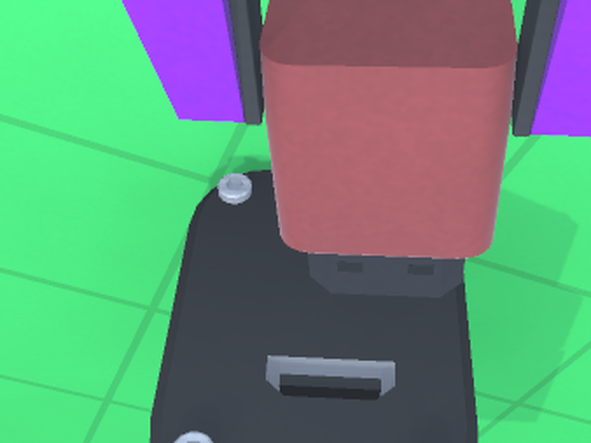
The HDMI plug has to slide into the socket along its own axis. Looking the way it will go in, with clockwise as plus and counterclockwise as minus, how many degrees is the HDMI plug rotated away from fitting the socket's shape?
+2°

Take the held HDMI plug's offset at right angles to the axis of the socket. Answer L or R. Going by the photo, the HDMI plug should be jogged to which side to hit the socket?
L

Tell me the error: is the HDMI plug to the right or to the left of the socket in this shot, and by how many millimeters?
To the right, 4.7 millimeters

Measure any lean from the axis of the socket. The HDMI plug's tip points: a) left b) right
b
